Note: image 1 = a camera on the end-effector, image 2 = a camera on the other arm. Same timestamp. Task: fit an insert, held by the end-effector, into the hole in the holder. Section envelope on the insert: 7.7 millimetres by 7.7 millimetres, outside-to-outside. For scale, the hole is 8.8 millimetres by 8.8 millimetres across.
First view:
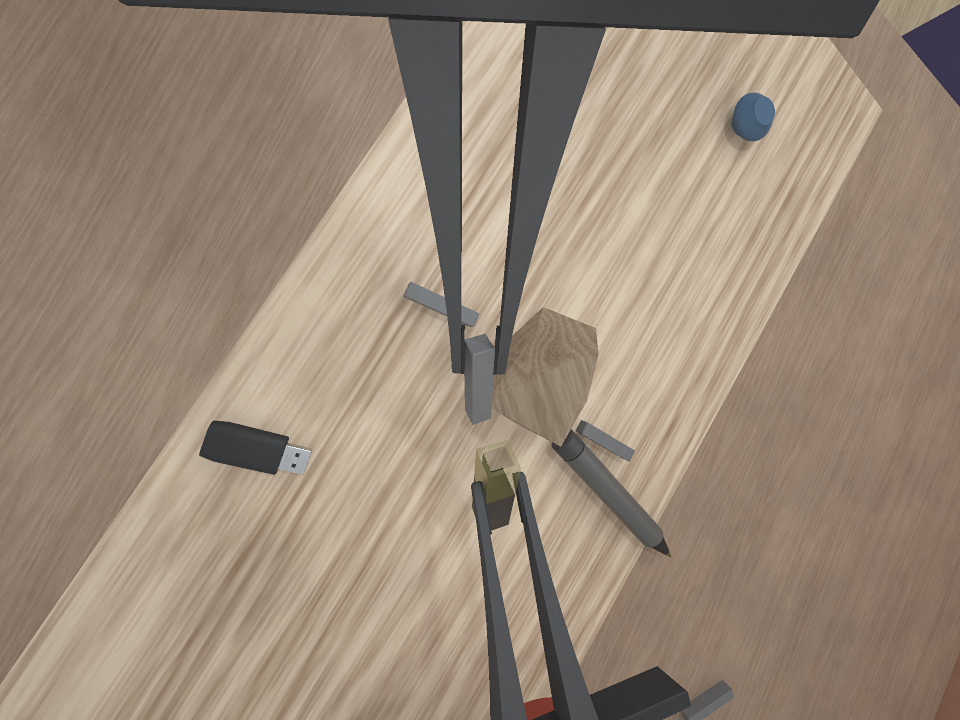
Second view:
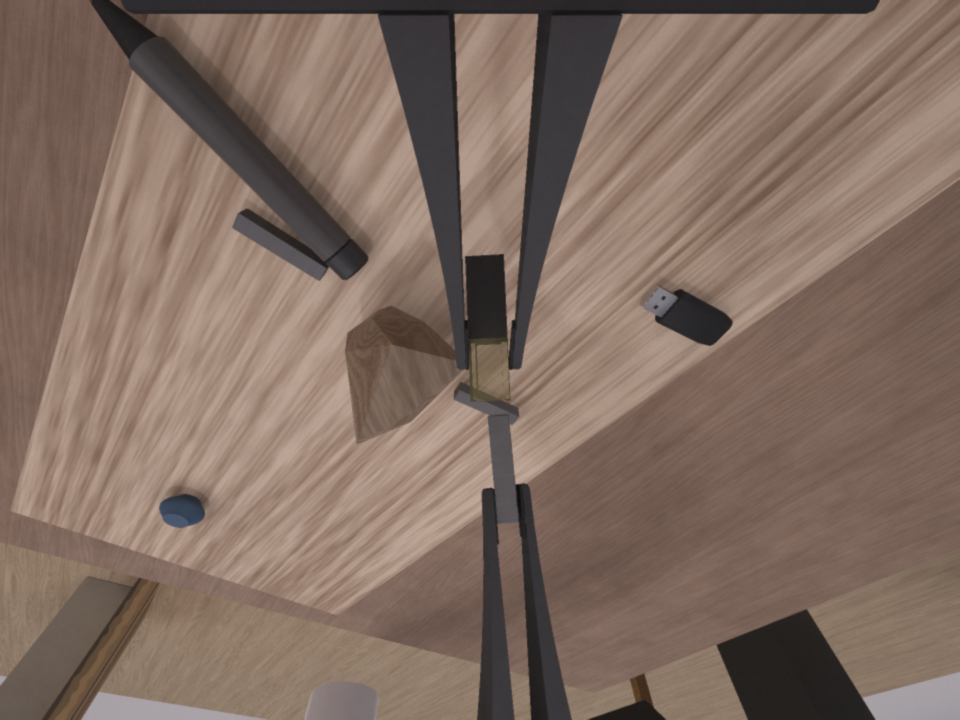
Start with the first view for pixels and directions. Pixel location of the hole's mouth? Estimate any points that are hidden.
[498, 458]
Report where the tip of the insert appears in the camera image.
[477, 414]
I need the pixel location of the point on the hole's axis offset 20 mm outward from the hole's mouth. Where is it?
[502, 425]
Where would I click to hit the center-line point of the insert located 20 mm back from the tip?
[478, 382]
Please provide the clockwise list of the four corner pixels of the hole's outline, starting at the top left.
[483, 451], [504, 445], [513, 464], [491, 471]
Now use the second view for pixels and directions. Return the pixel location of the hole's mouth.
[490, 400]
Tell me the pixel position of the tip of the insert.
[498, 414]
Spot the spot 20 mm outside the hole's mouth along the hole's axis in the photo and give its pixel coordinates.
[493, 459]
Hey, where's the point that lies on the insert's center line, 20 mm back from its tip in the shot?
[503, 467]
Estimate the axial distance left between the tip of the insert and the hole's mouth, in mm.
6.3 mm
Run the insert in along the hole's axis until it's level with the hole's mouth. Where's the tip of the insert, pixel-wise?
[497, 398]
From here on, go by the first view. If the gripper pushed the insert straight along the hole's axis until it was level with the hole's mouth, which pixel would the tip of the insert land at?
[477, 424]
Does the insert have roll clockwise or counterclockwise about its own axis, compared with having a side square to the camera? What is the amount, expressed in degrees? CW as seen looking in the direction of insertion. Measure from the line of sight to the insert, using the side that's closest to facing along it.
Counterclockwise, 24.3 deg
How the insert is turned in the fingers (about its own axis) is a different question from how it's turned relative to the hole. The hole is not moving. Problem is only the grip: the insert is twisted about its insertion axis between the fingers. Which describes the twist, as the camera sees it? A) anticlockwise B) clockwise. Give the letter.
A
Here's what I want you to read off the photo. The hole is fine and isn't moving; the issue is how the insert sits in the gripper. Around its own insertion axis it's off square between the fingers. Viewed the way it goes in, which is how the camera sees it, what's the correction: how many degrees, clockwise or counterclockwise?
23.6 degrees clockwise
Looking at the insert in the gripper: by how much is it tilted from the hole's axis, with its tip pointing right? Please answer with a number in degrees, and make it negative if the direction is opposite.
1.5
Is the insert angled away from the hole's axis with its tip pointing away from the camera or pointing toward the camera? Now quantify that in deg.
Away, 3.6 deg
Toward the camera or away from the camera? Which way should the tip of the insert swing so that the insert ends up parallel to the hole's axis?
Toward
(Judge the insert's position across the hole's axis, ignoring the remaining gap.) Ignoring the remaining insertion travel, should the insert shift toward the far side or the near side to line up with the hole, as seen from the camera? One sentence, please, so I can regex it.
It should shift toward the near side.
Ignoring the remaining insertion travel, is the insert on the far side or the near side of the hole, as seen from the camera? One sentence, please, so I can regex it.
It is on the far side.
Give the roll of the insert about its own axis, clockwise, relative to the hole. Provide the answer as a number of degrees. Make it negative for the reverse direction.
-3.5
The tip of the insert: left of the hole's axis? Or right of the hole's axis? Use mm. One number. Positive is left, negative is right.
9.4
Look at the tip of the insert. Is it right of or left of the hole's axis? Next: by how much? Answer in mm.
Left, 9.4 mm
